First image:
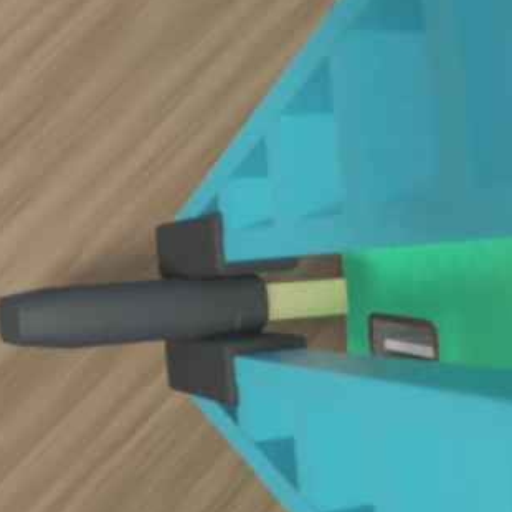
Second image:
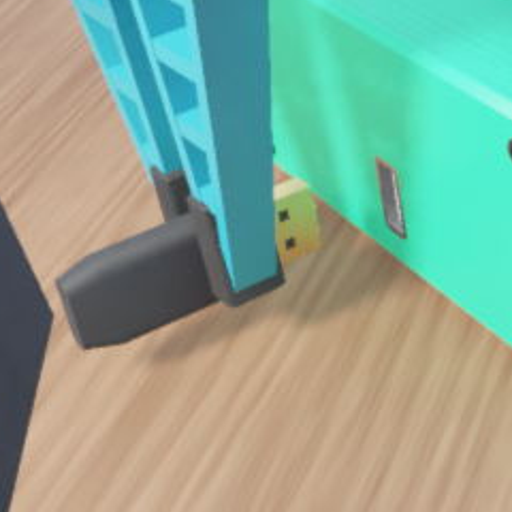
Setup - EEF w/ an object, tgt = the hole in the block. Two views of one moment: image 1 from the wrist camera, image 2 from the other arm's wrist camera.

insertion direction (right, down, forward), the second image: [0.80, -0.38, 0.45]
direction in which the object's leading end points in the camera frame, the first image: [0.95, -0.04, 0.30]
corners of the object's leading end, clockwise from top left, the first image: (296, 279), (346, 277), (350, 313), (299, 311)
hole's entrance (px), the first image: (401, 341)
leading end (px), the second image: (311, 211)
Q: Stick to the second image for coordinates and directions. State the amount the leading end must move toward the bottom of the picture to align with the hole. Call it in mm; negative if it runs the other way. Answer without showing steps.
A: 3.4
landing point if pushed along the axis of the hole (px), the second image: (369, 186)
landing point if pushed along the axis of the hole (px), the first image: (395, 288)
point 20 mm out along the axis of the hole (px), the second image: (286, 245)
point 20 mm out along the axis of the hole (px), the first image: (270, 356)
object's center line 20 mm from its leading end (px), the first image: (183, 306)
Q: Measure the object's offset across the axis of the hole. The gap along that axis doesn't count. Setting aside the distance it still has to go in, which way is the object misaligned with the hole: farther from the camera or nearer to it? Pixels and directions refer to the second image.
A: Farther
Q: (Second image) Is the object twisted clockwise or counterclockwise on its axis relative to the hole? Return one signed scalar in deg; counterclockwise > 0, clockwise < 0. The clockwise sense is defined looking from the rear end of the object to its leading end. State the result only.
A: 4
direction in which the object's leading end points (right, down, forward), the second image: [0.81, -0.37, 0.45]
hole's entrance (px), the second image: (391, 198)
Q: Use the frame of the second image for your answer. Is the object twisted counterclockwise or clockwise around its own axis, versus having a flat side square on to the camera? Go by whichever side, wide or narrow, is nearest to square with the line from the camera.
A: clockwise
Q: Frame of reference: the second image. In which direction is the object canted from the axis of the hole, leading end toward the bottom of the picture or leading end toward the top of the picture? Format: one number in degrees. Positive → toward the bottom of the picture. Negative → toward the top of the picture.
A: 1
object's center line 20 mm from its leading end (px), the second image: (202, 258)
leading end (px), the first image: (321, 295)
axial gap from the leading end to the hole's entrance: 11.5 mm
